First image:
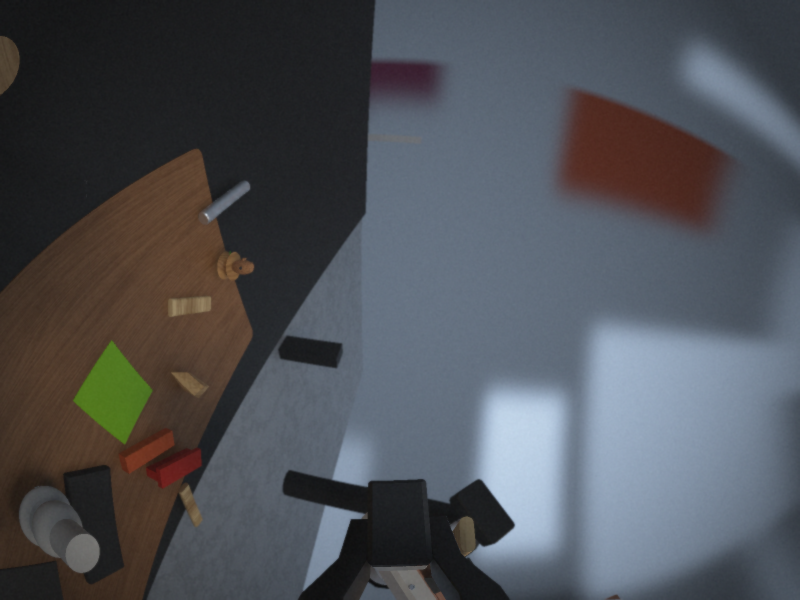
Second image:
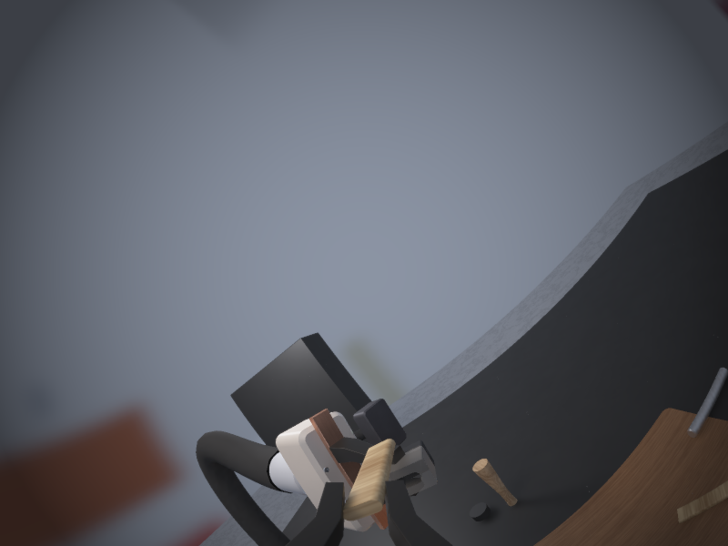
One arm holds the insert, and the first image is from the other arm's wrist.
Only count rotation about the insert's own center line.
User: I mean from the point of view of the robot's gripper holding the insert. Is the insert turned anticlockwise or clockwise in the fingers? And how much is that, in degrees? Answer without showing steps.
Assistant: Anticlockwise, 30 degrees
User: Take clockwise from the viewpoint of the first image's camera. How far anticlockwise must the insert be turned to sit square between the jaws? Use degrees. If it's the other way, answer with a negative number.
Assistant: 30
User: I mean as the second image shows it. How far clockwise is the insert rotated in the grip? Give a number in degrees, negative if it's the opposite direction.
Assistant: -30
